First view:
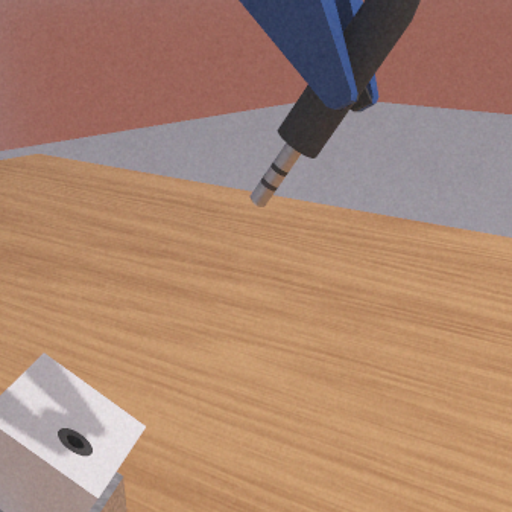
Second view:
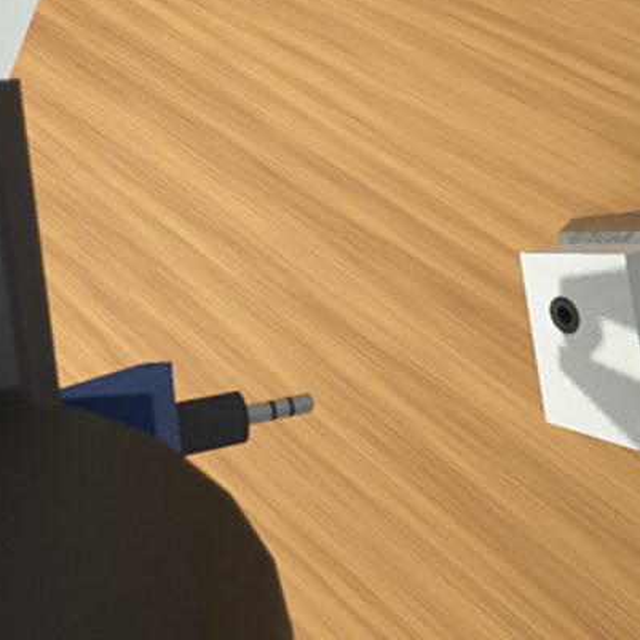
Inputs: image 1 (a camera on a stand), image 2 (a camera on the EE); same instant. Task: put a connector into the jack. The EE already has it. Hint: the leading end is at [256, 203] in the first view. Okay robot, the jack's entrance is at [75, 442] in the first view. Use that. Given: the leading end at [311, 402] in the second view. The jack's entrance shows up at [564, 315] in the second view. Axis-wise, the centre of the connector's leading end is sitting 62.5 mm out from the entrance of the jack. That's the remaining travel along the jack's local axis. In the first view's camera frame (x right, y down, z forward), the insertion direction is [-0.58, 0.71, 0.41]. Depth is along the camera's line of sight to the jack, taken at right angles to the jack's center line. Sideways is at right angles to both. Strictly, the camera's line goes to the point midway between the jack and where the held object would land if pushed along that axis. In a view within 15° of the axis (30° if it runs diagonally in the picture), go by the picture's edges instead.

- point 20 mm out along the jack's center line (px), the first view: [126, 370]
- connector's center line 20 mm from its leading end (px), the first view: [315, 116]
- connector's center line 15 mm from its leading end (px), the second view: [235, 417]
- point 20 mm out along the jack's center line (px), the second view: [493, 333]
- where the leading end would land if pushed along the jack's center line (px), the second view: [562, 334]
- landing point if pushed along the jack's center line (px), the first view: [87, 438]
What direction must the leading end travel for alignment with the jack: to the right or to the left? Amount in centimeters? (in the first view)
0.15 cm left
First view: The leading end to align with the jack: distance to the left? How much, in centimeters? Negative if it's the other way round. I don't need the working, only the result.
+0.15
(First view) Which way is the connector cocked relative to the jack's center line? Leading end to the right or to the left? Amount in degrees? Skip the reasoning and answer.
1° right
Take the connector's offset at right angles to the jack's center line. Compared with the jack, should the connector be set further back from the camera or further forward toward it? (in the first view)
Further forward
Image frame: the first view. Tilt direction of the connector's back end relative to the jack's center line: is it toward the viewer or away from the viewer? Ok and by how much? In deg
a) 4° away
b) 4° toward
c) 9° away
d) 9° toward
b
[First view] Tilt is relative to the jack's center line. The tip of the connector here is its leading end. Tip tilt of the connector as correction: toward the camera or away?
As correction, the tip should be tilted 4° toward the camera.
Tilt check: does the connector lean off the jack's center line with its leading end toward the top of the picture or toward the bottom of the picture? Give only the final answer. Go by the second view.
down
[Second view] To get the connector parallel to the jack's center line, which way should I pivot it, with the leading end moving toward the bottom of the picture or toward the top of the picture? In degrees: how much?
3° up
